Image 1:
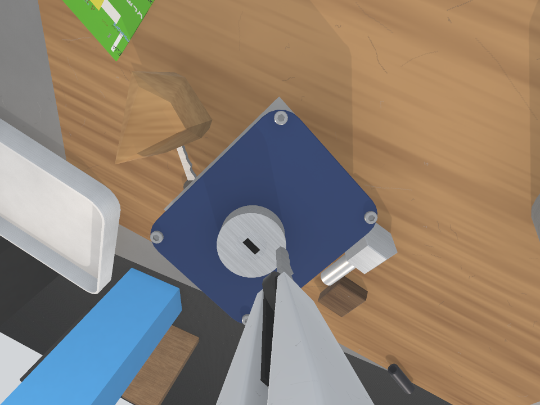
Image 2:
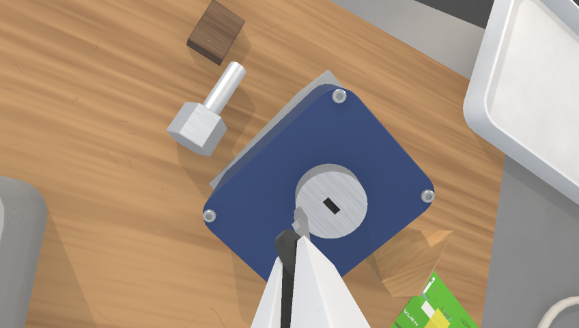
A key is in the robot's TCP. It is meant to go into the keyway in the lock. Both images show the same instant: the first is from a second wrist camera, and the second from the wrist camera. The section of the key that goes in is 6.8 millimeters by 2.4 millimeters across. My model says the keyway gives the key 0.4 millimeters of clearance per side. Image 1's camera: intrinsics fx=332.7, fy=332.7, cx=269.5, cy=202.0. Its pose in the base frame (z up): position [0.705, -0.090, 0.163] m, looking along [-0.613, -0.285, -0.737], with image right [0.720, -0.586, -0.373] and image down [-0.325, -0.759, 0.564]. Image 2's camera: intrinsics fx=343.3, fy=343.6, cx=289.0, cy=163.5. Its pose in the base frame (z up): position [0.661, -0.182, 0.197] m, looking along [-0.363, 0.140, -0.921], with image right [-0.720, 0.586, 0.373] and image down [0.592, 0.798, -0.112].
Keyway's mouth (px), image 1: [251, 246]
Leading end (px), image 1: [283, 251]
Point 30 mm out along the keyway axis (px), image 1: [246, 281]
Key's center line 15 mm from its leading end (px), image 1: [285, 267]
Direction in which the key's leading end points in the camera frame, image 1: [0.00, -0.26, 0.96]
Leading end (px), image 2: [298, 209]
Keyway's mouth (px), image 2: [331, 206]
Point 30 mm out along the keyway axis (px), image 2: [342, 241]
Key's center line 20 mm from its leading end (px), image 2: [300, 232]
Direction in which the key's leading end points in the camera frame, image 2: [0.00, -0.26, 0.96]
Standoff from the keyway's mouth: 4.4 mm
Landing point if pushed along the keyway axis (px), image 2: [298, 205]
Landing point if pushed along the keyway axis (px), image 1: [283, 246]
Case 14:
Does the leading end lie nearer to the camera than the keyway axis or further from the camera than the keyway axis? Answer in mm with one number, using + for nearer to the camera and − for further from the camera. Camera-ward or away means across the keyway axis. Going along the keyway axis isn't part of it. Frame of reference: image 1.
0.0
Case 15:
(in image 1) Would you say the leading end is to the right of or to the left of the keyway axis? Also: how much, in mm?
Right, 13.3 mm
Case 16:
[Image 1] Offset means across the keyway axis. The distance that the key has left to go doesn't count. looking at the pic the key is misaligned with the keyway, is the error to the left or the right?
to the right
